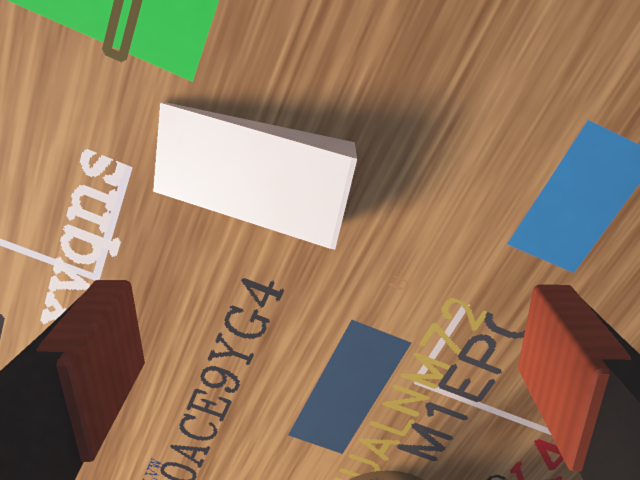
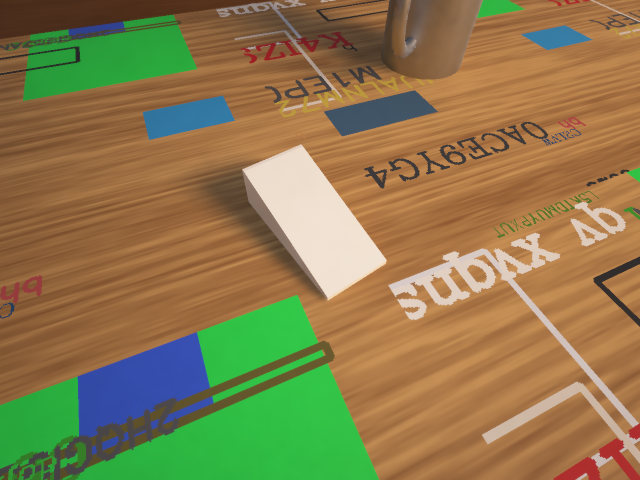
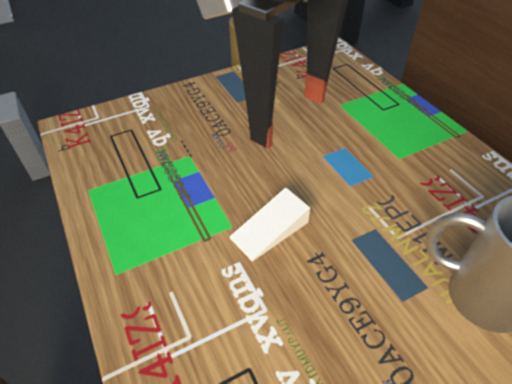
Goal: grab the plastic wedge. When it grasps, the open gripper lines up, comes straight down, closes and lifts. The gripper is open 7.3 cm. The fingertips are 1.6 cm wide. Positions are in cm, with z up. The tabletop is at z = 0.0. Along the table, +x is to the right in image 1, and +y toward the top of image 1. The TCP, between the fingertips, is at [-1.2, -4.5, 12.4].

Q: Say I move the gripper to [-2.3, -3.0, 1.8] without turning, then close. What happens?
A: It slips out as the fingers close.
